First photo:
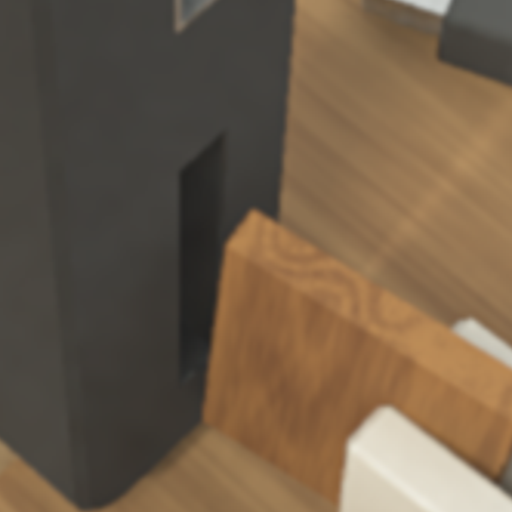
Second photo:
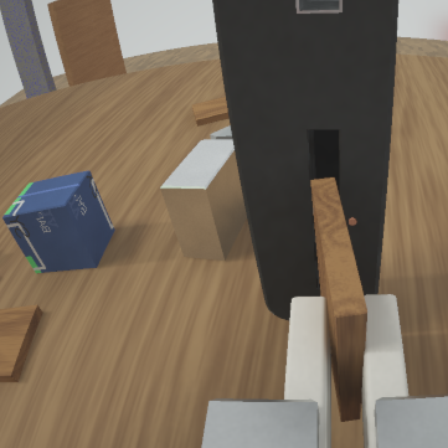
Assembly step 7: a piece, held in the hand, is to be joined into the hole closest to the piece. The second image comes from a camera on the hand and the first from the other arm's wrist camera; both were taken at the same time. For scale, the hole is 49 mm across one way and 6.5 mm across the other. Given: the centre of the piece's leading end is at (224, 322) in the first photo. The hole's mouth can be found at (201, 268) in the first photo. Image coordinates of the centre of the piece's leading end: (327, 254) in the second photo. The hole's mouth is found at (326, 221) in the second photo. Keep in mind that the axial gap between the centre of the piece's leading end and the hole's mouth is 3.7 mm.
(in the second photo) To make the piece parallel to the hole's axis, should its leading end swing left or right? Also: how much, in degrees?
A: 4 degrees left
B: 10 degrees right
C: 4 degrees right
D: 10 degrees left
B

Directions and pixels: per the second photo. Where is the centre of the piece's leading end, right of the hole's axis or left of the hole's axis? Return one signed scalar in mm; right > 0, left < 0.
0.7

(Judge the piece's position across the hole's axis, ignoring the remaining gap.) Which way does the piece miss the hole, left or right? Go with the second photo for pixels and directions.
right

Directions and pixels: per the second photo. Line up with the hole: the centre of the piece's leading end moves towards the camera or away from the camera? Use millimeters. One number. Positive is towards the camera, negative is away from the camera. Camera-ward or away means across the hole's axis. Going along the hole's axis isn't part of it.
7.9

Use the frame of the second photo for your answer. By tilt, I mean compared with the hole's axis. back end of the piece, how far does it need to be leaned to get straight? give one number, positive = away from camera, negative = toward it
-3°

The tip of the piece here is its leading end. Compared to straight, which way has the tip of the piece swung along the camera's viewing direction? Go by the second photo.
Toward the camera

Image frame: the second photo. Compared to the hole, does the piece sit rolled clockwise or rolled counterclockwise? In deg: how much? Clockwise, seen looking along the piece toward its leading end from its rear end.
Counterclockwise, 1 degree
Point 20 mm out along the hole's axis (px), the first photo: (337, 380)
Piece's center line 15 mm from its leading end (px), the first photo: (337, 392)
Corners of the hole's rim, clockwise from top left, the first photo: (181, 170), (225, 131), (217, 351), (180, 386)
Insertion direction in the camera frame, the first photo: [-0.73, -0.60, 0.34]
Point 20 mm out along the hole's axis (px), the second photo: (322, 280)
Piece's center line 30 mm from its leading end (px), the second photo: (346, 359)
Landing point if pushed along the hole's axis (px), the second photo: (327, 245)
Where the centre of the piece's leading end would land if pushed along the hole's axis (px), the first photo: (200, 302)
